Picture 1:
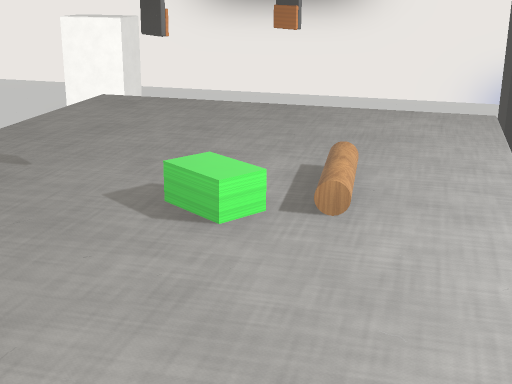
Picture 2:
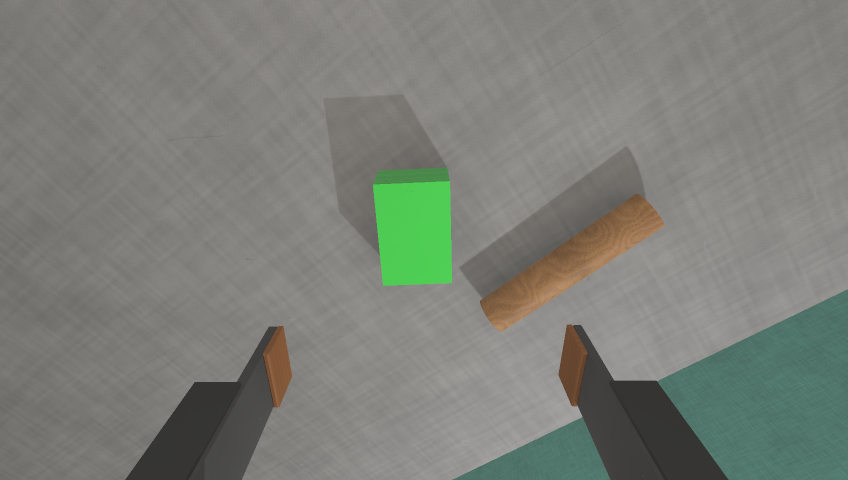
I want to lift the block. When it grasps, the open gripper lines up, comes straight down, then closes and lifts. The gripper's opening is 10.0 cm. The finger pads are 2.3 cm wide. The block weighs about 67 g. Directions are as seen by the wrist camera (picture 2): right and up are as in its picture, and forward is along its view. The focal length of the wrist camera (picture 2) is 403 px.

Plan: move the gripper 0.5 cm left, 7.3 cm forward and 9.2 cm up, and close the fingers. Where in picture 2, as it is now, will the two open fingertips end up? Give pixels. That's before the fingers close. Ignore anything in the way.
(324, 146) and (507, 145)

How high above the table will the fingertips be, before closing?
1.4 cm

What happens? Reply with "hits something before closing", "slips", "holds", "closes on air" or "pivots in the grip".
closes on air

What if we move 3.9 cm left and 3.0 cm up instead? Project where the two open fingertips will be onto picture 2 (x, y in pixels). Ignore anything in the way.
(181, 268) and (455, 266)

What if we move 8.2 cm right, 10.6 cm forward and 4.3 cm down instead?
(474, 372) and (633, 371)
